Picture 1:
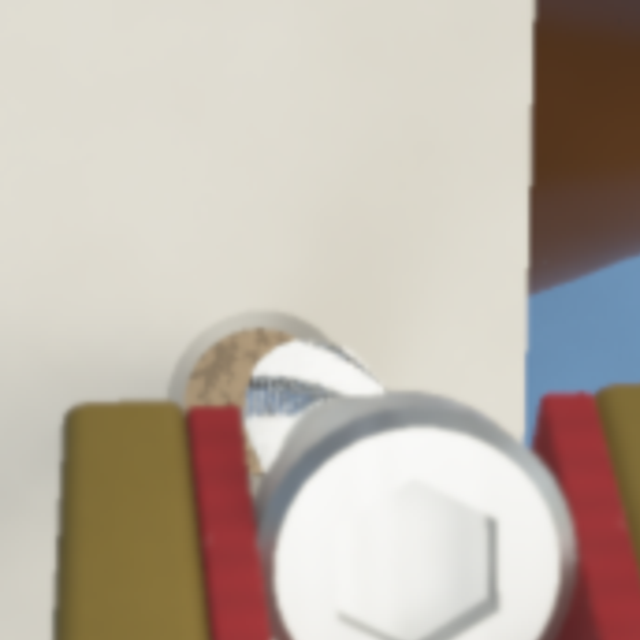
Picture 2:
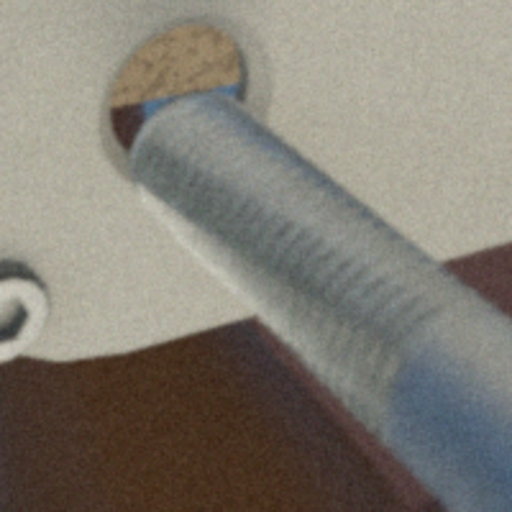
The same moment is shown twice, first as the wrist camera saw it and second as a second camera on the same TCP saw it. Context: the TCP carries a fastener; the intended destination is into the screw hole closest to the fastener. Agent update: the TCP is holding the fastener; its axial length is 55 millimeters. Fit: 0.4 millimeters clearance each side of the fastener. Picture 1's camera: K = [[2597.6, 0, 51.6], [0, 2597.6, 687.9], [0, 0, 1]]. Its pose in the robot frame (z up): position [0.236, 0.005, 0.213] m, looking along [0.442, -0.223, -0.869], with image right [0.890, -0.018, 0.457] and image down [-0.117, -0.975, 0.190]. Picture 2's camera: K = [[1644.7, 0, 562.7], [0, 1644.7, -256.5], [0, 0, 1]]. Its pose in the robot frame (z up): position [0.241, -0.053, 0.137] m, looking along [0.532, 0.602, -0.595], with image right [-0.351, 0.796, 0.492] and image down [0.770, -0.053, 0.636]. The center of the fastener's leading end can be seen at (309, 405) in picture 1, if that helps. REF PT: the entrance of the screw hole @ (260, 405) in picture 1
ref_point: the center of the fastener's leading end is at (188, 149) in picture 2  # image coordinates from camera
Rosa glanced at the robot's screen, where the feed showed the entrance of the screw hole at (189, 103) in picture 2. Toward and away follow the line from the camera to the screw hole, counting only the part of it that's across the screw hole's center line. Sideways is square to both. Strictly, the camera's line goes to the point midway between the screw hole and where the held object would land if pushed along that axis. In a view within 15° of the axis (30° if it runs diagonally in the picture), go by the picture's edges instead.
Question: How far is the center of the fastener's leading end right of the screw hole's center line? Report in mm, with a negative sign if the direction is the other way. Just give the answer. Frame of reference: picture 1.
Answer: +2.9
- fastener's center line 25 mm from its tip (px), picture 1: (346, 462)
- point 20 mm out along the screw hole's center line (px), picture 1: (302, 450)
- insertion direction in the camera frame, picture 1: [-0.03, -0.22, 0.97]
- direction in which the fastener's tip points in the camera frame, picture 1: [0.02, -0.22, 0.98]
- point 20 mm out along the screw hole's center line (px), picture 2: (357, 267)
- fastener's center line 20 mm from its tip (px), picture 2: (358, 302)
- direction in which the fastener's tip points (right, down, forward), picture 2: [-0.60, -0.19, 0.77]
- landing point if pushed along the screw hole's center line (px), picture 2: (186, 147)
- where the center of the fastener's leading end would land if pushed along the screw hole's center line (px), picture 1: (308, 404)

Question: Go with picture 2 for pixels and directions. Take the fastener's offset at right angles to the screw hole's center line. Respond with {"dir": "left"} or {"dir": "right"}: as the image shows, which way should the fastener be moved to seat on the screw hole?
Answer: {"dir": "right"}
